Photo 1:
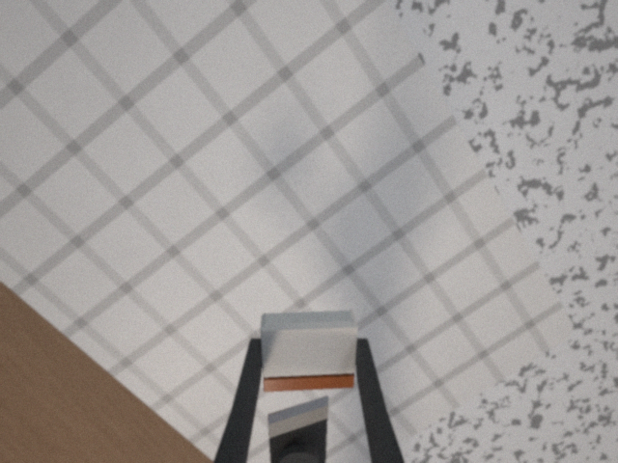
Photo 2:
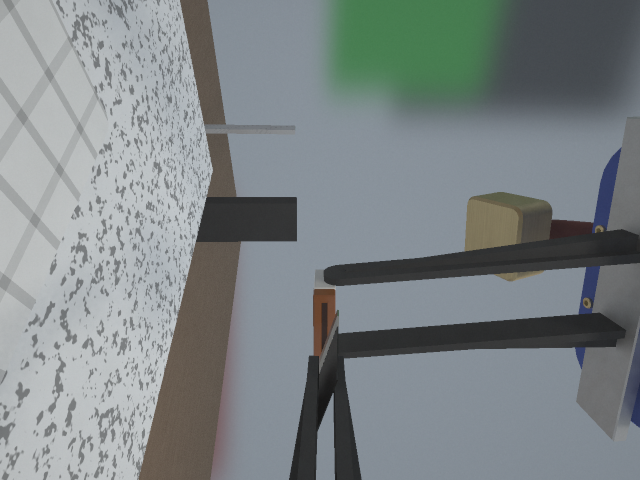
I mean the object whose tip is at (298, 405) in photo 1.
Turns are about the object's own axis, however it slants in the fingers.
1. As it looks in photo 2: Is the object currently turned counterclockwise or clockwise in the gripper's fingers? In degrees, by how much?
17° clockwise

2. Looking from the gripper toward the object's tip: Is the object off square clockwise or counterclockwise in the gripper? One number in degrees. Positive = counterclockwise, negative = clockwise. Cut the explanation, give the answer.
-17
